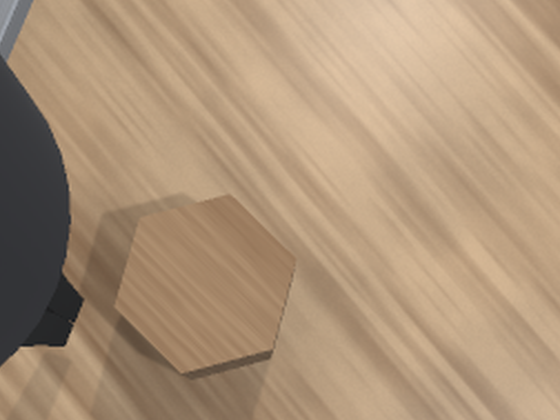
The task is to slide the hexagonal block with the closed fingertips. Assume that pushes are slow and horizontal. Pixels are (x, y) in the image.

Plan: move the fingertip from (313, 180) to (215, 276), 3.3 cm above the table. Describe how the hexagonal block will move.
It slides along with almost no turn.
